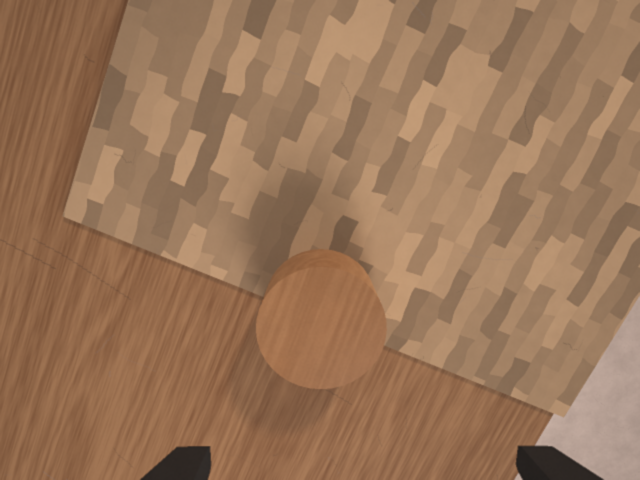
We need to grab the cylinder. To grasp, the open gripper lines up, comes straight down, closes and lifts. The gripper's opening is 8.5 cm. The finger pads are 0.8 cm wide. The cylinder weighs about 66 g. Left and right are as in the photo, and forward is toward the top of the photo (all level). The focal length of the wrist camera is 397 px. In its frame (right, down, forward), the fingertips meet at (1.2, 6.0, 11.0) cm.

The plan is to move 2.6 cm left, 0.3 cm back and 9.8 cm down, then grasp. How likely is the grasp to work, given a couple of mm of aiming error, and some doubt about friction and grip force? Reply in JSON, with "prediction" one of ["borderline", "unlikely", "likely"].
{"prediction": "unlikely"}

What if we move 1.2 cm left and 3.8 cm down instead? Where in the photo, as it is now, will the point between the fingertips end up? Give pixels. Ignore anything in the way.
(320, 380)

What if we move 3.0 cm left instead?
(255, 456)
